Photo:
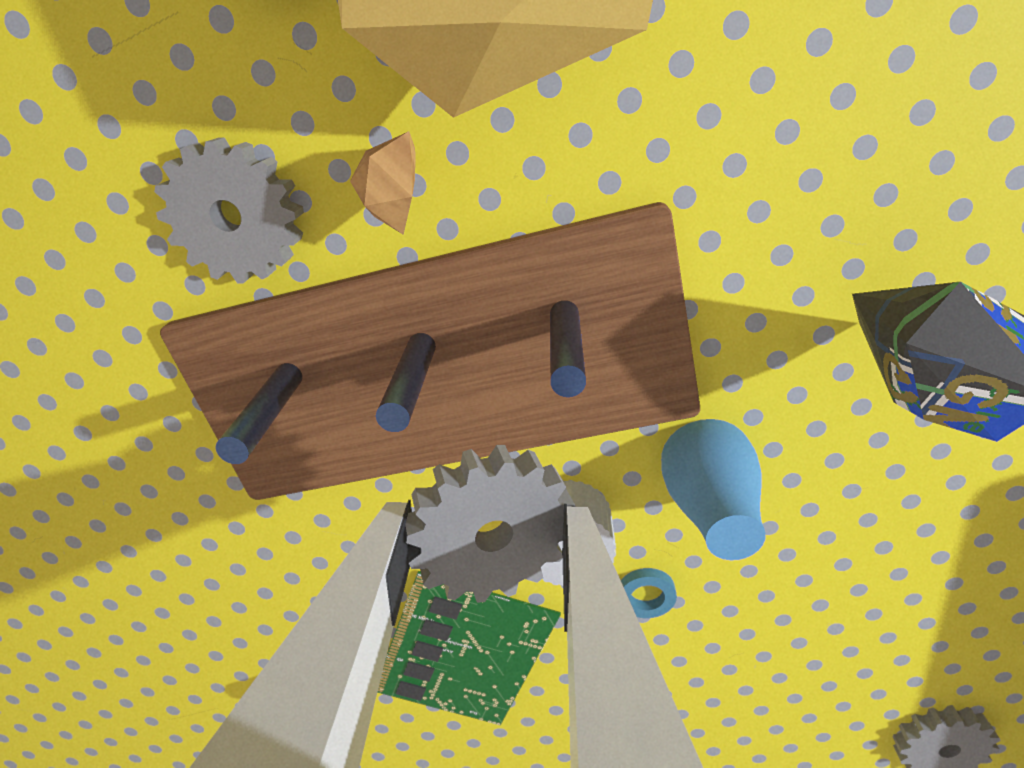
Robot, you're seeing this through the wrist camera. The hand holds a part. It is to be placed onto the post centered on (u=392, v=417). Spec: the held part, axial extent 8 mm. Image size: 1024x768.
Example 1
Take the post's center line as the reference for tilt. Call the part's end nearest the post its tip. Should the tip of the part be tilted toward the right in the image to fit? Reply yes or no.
yes
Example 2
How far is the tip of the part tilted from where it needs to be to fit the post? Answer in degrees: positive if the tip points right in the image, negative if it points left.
-17°
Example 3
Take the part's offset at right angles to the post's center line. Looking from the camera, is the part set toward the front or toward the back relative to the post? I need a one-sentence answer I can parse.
It is set toward the back.
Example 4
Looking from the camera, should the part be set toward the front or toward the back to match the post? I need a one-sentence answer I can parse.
It should be set toward the front.
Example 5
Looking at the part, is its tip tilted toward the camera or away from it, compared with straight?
away
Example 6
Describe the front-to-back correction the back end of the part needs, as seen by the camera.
Leaning away from the camera
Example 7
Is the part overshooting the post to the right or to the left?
right
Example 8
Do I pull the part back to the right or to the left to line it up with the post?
left
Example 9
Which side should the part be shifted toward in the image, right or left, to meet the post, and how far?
Left, 29.4 mm
